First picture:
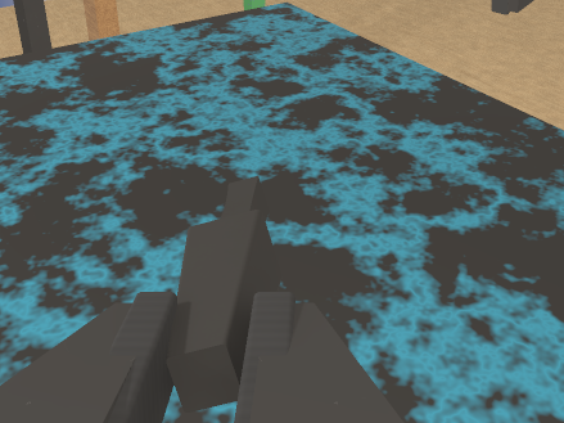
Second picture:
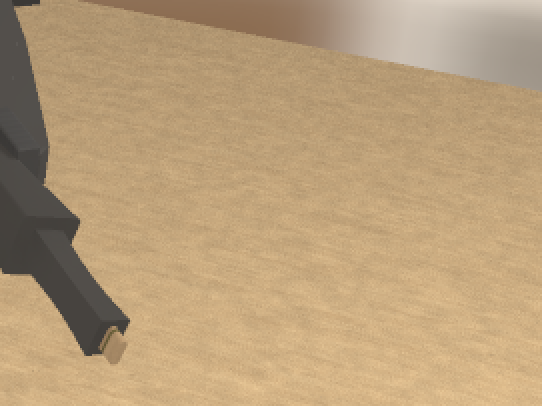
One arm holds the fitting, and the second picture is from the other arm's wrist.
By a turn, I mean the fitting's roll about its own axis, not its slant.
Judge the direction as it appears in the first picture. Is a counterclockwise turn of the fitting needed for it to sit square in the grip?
No
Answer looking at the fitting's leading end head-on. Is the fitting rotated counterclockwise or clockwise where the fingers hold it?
Clockwise
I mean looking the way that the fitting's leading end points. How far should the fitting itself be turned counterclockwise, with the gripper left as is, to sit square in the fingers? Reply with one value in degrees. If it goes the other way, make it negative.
-15
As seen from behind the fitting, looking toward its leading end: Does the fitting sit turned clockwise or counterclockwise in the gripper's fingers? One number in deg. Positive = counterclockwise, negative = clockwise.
+15
